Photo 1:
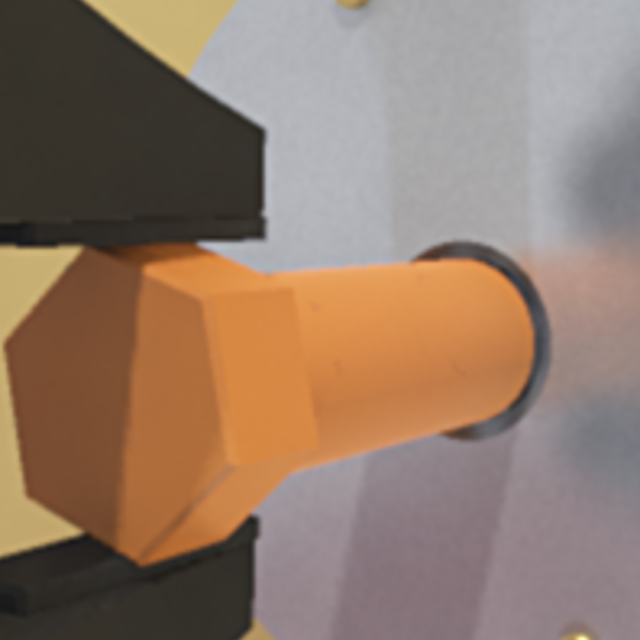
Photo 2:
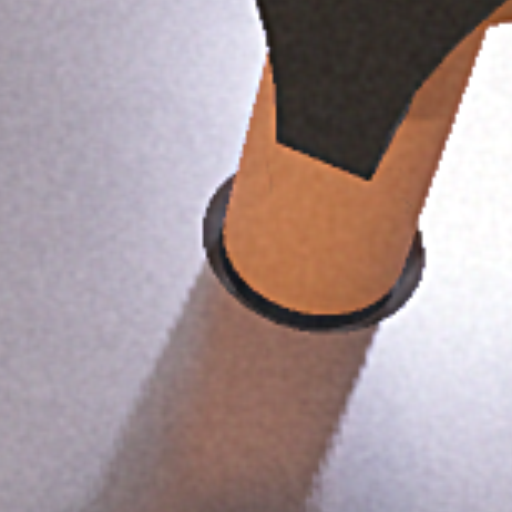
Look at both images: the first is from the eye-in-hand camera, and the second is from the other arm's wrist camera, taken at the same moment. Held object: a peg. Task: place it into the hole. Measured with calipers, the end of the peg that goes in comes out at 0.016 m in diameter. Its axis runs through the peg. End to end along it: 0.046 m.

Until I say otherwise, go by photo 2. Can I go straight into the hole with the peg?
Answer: Yes. It's lined up and straight, so slide it straight in.
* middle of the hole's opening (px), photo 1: (462, 340)
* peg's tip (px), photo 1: (461, 341)
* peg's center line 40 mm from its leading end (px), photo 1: (174, 390)
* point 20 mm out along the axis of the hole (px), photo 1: (341, 361)
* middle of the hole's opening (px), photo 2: (313, 241)
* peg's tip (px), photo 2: (314, 240)
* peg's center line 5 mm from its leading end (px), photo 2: (324, 205)
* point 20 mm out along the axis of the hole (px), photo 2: (359, 91)
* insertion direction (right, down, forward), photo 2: [-0.03, 0.59, 0.81]
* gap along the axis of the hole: 0.02 cm
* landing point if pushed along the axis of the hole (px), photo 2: (313, 241)
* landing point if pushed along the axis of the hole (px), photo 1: (462, 340)
